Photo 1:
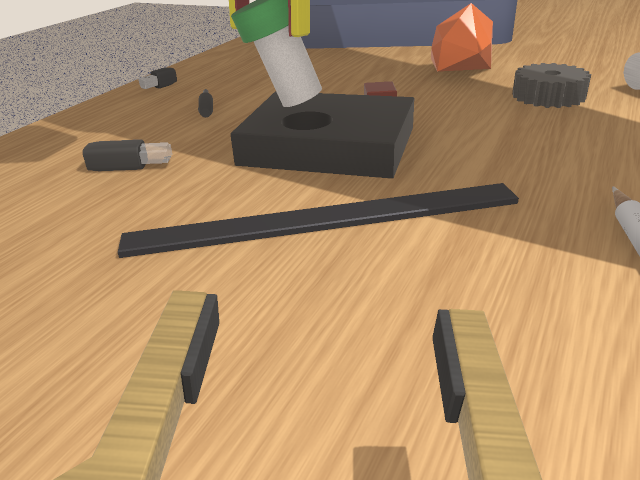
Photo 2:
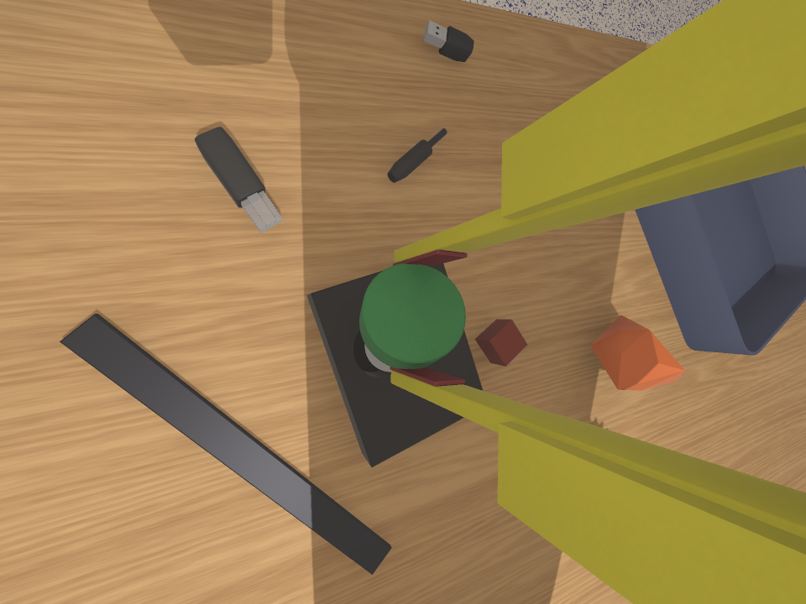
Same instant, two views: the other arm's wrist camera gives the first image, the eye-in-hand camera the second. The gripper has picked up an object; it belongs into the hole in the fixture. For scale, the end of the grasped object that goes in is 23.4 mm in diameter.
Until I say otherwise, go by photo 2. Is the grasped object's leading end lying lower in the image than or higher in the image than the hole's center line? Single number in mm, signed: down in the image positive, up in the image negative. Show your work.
Tip at (390, 346), hole at (381, 348)
Gap along the axis ≈ 13.2 mm
Pushed straight in, it lands at (381, 343)
Its miss has a component of 4.0 px up in the image
Scale that way ≈ 2.04 px/mm
Offset = 4.0 / 2.04 = 2.0 mm
So: -2.0

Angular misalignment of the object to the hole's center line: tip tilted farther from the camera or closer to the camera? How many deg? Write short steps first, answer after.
Tip at (390, 346)
50 mm back along its center line: (413, 312)
If it were straight, that would be at (442, 359)
The difference has a component of 35.2 px closer to the camera
At about 2.83 px/mm, that's 35.2 / 2.83 = 12.4 mm
Its tail end leans asin(12.4 / 50) = 14° that way, so its tip points farther from the camera
So: Farther, 14 degrees

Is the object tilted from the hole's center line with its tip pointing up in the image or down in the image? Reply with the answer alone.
Down

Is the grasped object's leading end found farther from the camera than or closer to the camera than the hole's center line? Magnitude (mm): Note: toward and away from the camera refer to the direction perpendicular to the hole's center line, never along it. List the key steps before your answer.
Photo 2: tip at (390, 346), hole at (381, 348)
Photo 1: tip at (302, 96), hole at (306, 120)
Let g be the gap along the axis, d the offset away from photo 2's camera, and s the offset downward in photo 2
s ≈ -2.0 mm
In photo 2 it looks 3.5 mm out along the axis: 0.32 g + 0.95 d + 0.02 s = 3.5
In photo 1 it looks 12.8 mm out along the axis: 0.94 g + 0.2 d - 0.28 s = 12.8
Solving: g = 13.2 mm, d = -0.7 mm
So: Closer, 0.7 mm
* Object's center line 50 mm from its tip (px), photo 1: (262, 6)
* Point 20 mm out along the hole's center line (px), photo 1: (304, 84)
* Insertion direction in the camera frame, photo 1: [0.05, 0.84, 0.54]
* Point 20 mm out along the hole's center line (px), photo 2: (395, 352)
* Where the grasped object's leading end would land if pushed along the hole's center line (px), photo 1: (303, 119)

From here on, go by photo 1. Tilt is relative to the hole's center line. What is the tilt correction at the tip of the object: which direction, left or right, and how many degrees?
Left, 20°

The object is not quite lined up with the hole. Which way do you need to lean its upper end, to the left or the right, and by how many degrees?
To the right, 20°
